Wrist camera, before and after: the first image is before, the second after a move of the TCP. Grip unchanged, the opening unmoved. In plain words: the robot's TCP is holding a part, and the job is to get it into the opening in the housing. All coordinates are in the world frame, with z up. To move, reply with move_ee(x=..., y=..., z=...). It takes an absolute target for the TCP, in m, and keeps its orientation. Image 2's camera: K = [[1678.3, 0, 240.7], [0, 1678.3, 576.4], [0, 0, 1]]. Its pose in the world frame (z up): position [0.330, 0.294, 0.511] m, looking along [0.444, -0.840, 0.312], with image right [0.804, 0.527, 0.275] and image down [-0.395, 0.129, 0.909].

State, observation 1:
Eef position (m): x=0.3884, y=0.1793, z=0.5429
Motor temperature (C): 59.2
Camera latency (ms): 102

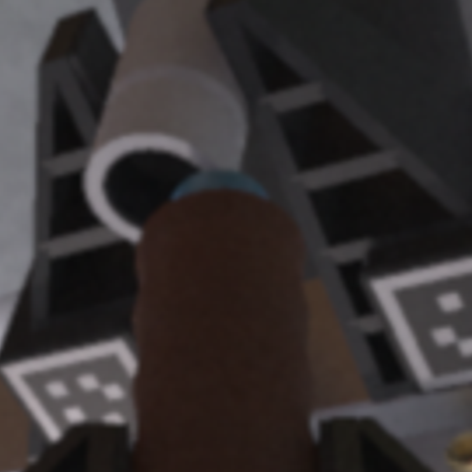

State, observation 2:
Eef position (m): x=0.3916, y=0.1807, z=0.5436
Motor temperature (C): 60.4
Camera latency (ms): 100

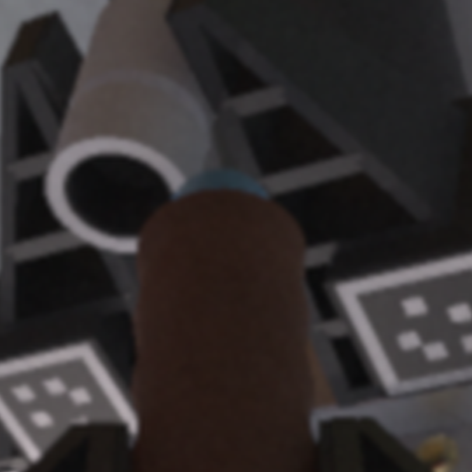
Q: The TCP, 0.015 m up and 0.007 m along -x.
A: move_ee(x=0.3846, y=0.1807, z=0.5586)
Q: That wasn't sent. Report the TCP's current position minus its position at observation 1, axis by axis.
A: x=0.0032, y=0.0014, z=0.0007
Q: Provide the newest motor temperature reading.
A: 60.4 C
